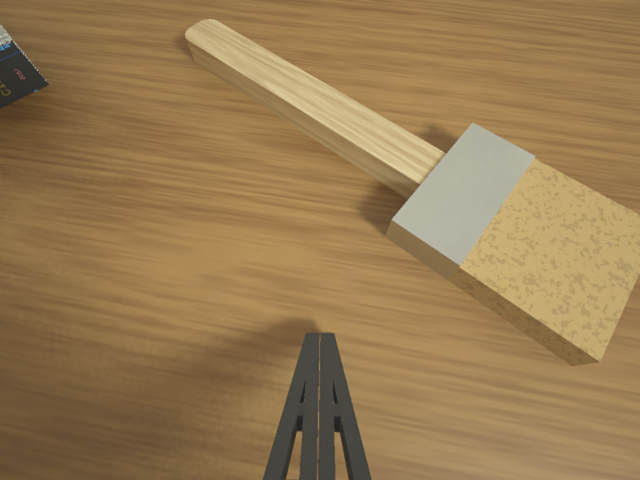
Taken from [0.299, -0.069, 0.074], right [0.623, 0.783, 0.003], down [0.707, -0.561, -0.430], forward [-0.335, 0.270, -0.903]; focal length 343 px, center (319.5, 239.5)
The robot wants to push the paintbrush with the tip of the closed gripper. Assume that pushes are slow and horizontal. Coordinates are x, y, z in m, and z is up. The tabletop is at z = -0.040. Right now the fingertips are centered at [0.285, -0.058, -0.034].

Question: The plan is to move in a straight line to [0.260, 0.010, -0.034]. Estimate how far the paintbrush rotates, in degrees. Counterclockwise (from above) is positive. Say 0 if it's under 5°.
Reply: 0

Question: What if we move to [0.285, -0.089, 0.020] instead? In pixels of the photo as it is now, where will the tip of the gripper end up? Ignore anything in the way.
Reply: [146, 414]

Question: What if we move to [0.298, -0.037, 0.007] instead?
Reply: [440, 288]

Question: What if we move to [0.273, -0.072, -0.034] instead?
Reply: [258, 337]

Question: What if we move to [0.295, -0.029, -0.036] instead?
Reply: [408, 308]
